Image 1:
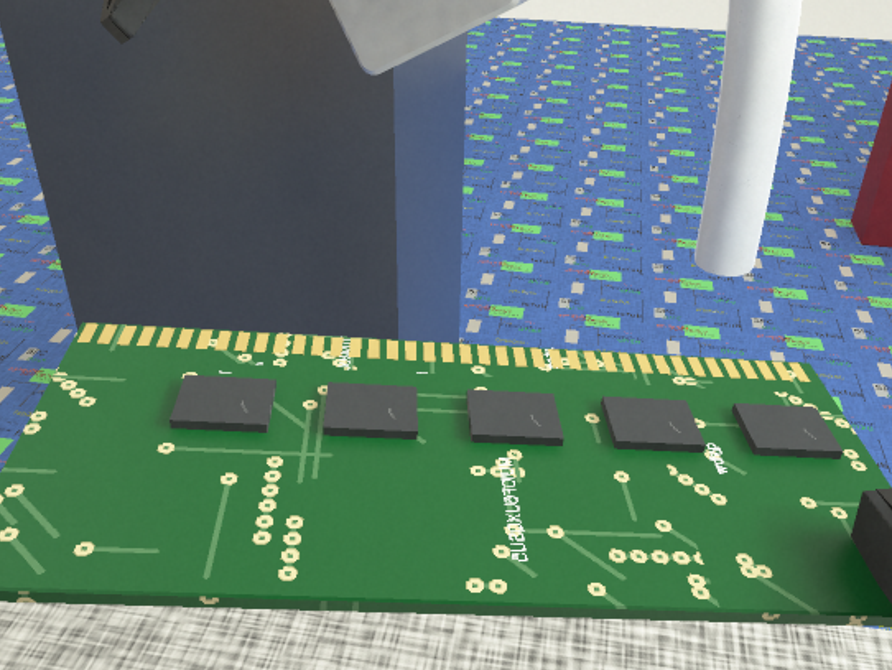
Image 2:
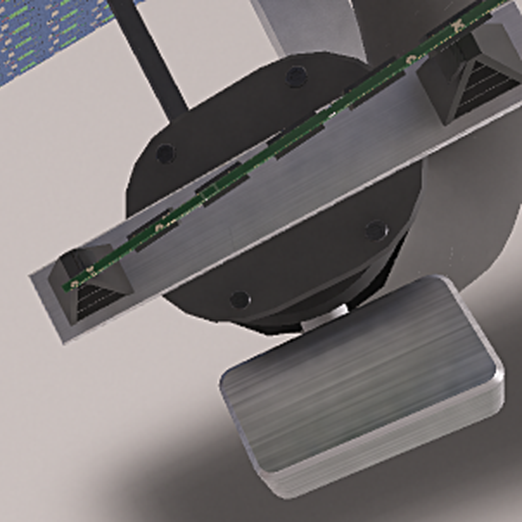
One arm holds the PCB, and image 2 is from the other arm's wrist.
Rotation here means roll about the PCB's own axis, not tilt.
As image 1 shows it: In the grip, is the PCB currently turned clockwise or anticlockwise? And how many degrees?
5 deg clockwise
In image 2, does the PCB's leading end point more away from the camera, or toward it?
Toward
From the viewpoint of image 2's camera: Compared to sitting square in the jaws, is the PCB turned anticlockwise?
Yes
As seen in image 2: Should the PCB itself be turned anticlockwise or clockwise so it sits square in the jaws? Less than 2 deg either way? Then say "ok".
Clockwise
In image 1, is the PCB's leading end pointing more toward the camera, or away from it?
Away
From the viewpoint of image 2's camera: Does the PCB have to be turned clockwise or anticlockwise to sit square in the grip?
Clockwise
